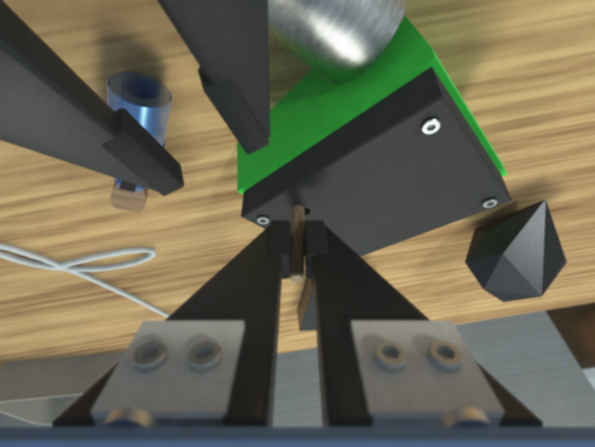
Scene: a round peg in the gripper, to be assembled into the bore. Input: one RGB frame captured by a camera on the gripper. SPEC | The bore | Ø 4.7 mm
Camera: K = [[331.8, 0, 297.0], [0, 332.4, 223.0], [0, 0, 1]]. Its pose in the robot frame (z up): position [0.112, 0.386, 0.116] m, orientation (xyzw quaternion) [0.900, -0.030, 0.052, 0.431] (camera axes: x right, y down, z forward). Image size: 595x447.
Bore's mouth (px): [303, 211]
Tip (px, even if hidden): [298, 208]
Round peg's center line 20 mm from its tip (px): [297, 251]
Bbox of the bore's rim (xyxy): [296, 207, 310, 215]
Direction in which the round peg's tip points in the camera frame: [0.02, -0.63, 0.77]
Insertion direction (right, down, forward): [0.00, -0.85, 0.53]
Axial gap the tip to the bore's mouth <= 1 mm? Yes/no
Yes
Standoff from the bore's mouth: 0.6 mm
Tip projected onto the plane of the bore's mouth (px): [298, 207]
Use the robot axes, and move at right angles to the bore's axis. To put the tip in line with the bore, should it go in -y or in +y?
-y
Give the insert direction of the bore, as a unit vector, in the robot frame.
[0.12, 0.11, -0.99]
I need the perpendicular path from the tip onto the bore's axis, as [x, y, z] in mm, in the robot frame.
[1.9, -2.5, -0.1]
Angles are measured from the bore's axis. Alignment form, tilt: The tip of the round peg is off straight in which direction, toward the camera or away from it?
The tip is off straight by 18° away from the camera.
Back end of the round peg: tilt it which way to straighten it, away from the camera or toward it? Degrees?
Away from the camera, 18°
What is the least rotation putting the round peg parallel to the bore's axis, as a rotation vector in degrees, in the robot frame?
[18, 1, 2]
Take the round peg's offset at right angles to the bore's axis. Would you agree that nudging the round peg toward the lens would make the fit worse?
Yes
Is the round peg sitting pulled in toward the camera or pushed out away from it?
Pulled in toward the camera, 2.5 mm.
